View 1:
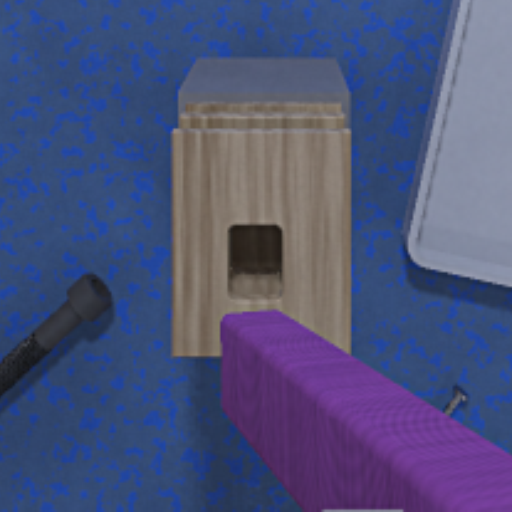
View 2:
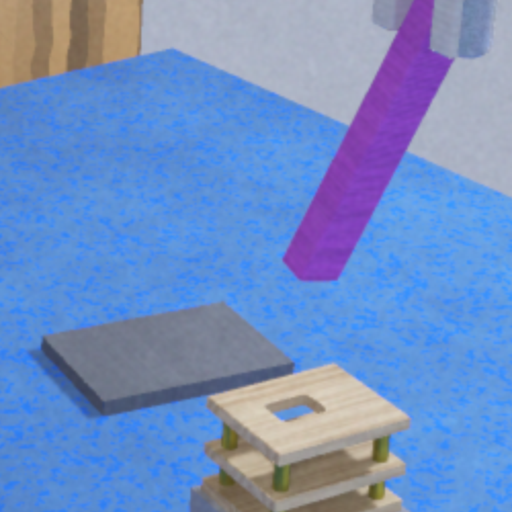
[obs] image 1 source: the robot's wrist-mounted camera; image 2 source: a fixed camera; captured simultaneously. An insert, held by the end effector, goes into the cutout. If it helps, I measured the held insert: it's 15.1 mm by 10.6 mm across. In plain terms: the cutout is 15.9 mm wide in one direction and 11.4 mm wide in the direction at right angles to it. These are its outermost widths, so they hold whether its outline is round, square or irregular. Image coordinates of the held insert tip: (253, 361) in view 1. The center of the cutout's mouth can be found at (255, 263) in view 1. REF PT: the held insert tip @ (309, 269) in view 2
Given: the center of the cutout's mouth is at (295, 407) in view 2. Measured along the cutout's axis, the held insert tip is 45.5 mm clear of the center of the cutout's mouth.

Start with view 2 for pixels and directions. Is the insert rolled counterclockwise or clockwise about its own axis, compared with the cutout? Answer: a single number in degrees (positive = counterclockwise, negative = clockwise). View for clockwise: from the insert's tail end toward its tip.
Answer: 0
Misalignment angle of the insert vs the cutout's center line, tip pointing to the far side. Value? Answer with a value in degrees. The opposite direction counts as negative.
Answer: 4
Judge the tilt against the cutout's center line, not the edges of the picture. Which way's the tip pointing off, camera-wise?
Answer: Away from the camera.
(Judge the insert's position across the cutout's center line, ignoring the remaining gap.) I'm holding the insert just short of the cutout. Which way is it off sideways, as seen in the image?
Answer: Right.
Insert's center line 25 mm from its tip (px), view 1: (296, 400)
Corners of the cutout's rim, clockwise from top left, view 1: (227, 225), (282, 225), (282, 301), (227, 301)
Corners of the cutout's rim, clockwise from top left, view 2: (261, 404), (305, 393), (328, 410), (284, 422)
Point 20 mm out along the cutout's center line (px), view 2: (300, 347)
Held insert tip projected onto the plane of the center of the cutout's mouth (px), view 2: (298, 408)
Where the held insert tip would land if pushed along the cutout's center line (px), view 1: (258, 260)
